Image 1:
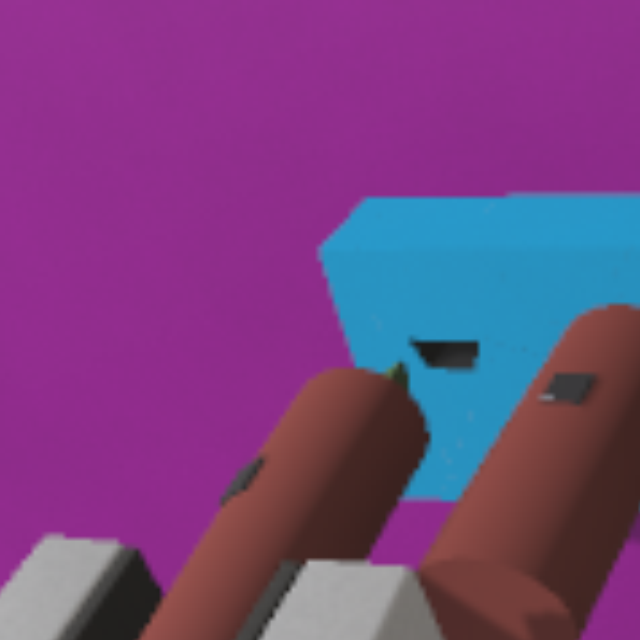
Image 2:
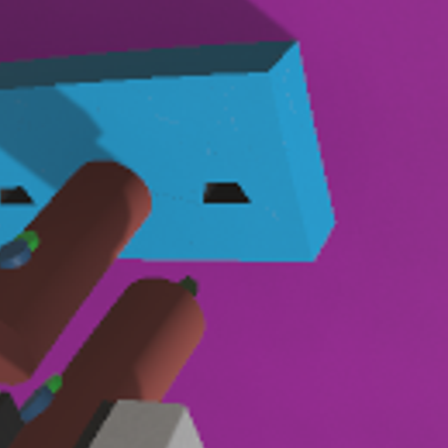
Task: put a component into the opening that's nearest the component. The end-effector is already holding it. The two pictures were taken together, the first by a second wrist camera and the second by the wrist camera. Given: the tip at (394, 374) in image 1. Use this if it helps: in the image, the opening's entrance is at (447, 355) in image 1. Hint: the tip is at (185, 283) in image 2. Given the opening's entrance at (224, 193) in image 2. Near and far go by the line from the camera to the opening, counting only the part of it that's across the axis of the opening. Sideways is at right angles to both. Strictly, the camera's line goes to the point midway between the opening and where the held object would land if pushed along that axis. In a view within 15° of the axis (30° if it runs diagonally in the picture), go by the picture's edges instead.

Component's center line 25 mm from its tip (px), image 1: (261, 588)
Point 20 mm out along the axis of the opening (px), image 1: (349, 496)
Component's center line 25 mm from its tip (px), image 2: (90, 417)
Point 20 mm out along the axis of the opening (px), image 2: (157, 287)
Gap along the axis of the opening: 11.6 mm
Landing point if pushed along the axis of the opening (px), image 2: (221, 230)
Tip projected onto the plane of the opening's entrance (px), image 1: (452, 298)
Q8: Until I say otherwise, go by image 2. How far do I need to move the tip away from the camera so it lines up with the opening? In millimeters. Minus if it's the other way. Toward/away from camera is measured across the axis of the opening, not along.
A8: -5.8
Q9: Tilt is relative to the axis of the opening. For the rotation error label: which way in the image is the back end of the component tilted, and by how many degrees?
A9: Left, 2°
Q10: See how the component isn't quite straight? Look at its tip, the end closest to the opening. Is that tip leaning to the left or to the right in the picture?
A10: Right
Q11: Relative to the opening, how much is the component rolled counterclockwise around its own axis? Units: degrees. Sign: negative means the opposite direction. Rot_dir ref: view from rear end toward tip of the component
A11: 29
